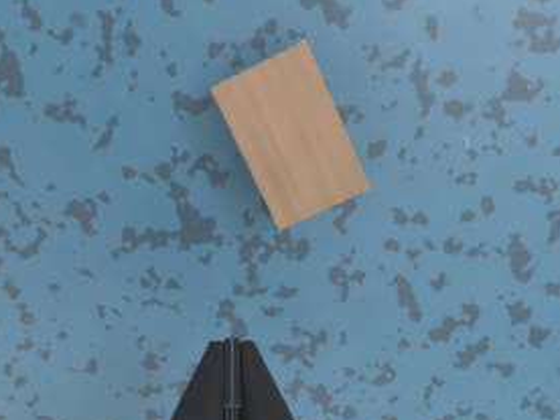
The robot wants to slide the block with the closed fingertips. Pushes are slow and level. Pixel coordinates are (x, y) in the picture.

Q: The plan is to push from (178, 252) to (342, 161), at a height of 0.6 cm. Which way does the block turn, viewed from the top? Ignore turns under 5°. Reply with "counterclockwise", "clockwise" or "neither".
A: counterclockwise
